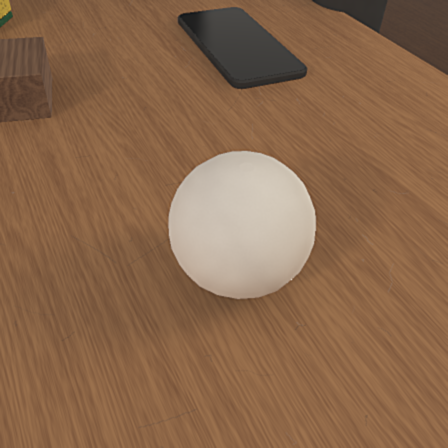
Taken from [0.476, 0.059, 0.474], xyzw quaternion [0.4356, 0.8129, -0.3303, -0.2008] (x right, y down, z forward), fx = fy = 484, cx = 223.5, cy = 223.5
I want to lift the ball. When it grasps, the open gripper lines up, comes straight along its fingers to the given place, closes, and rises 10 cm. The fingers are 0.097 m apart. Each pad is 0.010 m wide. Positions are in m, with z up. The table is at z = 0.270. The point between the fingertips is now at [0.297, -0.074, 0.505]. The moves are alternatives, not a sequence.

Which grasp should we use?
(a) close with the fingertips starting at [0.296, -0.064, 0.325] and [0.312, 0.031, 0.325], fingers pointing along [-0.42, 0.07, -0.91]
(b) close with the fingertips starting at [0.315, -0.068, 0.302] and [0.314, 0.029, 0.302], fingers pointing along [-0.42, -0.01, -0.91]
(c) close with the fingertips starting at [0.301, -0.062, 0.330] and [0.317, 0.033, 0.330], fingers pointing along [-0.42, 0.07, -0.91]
(b)
